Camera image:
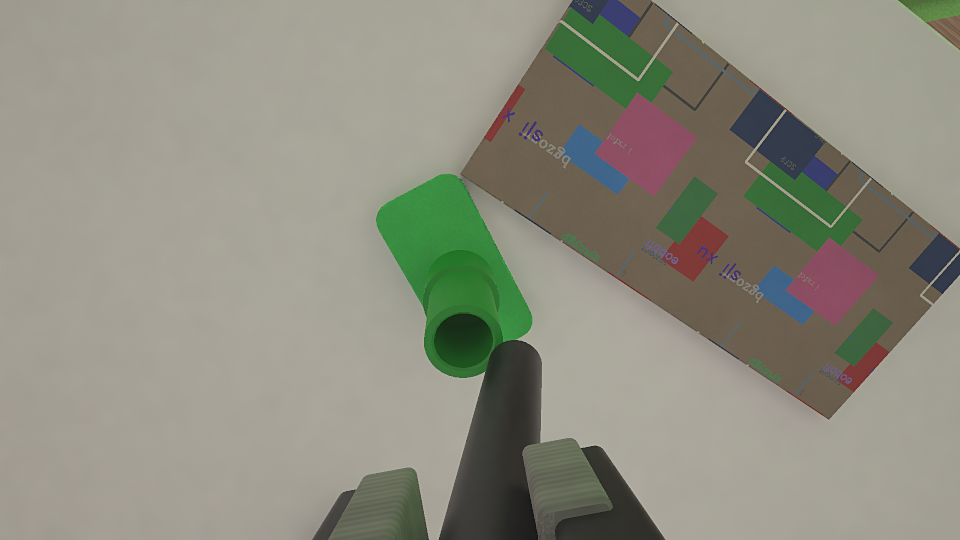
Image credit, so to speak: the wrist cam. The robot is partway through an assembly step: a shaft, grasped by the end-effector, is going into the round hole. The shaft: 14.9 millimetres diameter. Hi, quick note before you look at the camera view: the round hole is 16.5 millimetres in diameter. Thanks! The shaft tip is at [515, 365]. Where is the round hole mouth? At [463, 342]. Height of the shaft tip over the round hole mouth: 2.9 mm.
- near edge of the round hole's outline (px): [458, 314]
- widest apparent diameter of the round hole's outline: 59 px
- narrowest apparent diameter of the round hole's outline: 54 px
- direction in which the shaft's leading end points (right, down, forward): [0.12, -0.22, 0.97]
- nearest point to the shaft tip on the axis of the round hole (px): [463, 346]
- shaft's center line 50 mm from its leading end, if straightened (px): [545, 482]
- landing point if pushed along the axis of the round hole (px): [513, 360]
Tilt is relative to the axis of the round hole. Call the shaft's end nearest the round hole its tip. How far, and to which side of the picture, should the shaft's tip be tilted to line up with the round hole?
9° to the left
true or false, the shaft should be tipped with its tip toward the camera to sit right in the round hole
true
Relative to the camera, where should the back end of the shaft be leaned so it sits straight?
Away from the camera
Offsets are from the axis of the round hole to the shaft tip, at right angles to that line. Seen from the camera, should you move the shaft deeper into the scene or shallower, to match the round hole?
Shallower
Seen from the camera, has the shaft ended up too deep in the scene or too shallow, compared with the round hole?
Too deep
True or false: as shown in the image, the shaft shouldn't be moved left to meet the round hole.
False
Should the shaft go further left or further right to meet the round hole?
left
